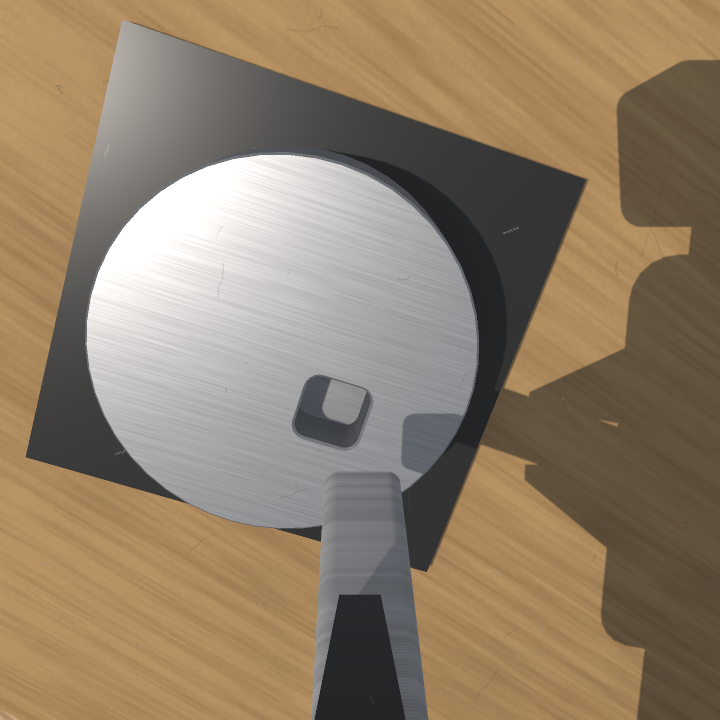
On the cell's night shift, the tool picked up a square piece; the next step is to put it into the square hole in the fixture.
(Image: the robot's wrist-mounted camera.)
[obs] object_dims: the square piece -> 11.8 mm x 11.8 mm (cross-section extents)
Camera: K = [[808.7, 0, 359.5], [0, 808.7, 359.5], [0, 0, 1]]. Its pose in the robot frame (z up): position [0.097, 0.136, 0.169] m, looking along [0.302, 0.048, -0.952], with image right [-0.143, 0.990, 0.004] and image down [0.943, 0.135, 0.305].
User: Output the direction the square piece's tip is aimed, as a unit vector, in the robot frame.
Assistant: [-0.06, -0.02, -1.00]

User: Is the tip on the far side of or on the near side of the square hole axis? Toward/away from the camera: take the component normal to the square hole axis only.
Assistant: Far side

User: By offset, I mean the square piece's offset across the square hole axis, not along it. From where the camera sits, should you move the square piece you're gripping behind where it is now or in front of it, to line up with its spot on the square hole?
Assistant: In front

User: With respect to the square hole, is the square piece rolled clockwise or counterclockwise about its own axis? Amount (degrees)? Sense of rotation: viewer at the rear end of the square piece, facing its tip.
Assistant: 18 degrees counterclockwise
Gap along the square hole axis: 31.7 mm

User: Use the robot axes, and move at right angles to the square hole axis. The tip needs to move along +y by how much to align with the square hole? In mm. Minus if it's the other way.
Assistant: -5.9
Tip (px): [362, 504]

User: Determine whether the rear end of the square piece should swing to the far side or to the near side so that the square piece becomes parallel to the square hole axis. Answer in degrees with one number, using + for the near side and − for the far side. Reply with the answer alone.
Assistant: 3

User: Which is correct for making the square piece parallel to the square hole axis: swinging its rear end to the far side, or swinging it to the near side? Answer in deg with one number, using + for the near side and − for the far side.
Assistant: 3
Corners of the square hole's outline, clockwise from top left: [310, 373], [374, 393], [353, 451], [290, 433]
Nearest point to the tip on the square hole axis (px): [326, 488]
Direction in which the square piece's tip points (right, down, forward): [-0.01, -0.36, 0.93]
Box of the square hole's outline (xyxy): [290, 373, 374, 451]
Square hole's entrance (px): [332, 413]

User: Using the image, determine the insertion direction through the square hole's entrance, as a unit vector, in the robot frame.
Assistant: [0.00, 0.00, -1.00]
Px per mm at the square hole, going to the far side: 4.8

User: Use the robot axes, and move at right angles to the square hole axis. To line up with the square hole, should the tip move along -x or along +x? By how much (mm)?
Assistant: 2.0 mm -x
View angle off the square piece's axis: 31 degrees
